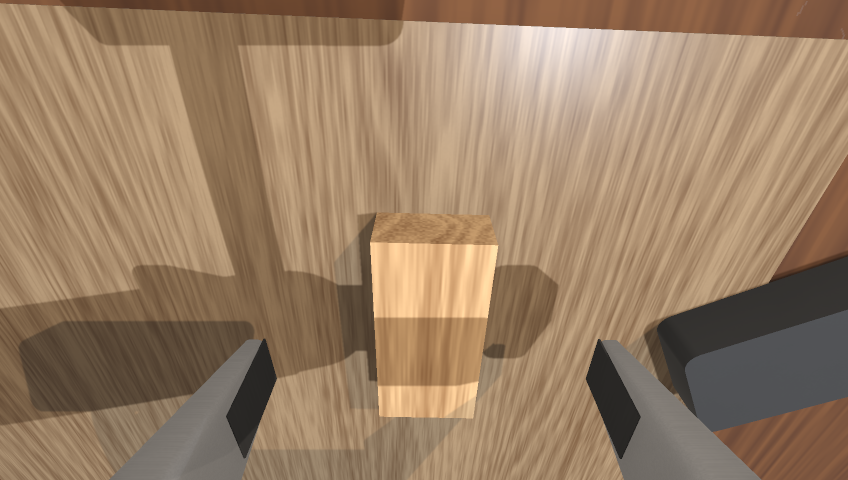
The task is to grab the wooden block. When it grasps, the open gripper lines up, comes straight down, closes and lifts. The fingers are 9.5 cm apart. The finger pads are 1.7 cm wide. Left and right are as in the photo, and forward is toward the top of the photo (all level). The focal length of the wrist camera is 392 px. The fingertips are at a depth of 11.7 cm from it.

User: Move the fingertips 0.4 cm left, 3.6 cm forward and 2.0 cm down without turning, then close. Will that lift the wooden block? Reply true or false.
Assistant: true
